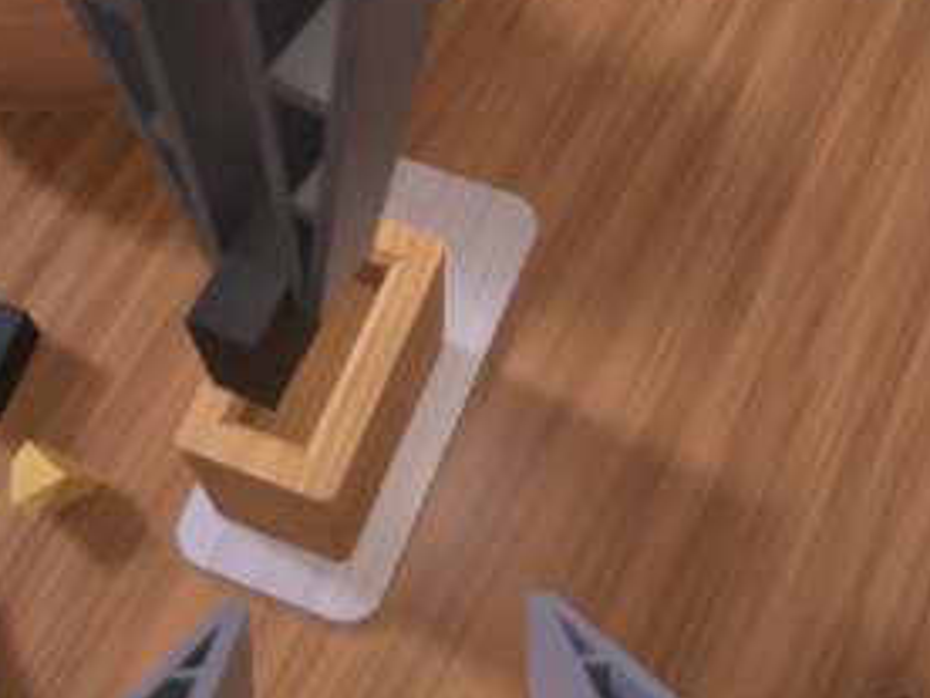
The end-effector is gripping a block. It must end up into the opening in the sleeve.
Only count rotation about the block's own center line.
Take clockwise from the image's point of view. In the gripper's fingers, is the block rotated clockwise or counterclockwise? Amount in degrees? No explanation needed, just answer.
counterclockwise, 6 degrees

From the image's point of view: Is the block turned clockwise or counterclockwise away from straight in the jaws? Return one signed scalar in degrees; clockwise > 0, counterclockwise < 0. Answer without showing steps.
-6

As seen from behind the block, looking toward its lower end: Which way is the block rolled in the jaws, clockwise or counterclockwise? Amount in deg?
counterclockwise, 6 degrees
